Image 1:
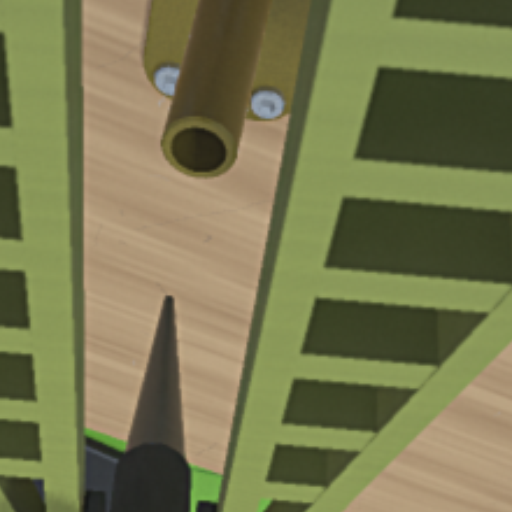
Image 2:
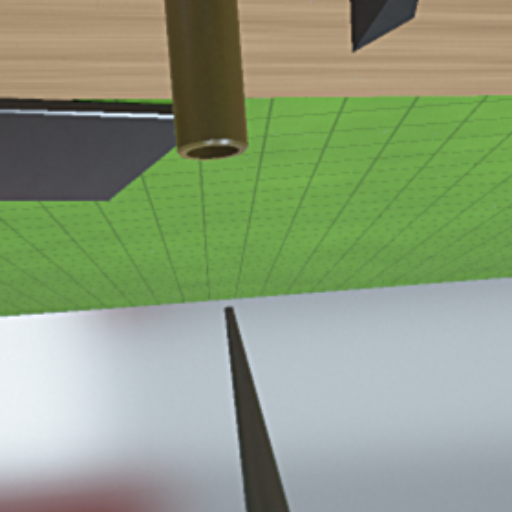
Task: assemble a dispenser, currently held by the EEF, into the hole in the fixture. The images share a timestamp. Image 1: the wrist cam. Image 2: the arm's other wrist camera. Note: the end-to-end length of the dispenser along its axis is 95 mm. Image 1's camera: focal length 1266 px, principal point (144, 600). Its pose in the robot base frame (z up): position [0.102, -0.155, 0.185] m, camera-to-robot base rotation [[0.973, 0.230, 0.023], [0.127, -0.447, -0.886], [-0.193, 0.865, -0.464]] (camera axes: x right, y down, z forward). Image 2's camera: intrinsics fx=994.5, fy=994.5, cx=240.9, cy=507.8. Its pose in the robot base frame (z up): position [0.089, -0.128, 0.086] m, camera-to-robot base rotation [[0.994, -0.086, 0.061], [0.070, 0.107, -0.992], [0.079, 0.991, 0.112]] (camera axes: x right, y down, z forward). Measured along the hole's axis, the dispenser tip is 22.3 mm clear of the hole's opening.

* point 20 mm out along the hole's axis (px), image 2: (223, 289)
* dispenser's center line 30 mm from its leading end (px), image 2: (263, 491)
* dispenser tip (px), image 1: (169, 300)
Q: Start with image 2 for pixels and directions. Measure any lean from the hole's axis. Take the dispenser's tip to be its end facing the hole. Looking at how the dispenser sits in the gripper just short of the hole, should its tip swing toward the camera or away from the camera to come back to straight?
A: Its tip should swing 20.7° toward the camera.
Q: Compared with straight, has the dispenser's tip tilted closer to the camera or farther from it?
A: Farther from the camera.
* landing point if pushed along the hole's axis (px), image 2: (216, 160)
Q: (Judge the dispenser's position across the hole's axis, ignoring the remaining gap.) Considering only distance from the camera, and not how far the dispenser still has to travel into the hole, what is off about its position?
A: It is too far from the camera
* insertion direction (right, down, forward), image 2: [-0.08, -0.99, -0.11]
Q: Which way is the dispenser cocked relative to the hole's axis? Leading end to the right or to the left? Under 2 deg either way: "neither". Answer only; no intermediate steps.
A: left
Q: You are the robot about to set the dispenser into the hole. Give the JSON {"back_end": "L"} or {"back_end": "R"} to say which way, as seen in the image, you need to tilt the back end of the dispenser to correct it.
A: {"back_end": "L"}
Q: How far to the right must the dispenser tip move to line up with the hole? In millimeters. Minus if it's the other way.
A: -0.5
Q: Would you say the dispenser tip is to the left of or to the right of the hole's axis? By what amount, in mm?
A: right, 0.5 mm
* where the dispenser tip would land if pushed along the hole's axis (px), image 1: (198, 180)
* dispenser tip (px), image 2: (228, 308)
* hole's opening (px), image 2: (212, 152)
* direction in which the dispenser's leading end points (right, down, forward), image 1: [0.06, -0.66, 0.75]
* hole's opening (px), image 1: (198, 150)
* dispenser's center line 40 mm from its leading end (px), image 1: (153, 479)
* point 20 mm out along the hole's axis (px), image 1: (171, 258)
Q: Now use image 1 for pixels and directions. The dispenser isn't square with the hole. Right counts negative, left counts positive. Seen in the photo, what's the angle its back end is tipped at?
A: -4.1°
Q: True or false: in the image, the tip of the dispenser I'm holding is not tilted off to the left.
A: False
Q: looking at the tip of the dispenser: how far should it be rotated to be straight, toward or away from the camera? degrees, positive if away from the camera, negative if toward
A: -21.1°
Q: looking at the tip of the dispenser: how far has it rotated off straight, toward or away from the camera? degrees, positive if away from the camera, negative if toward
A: +21.1°
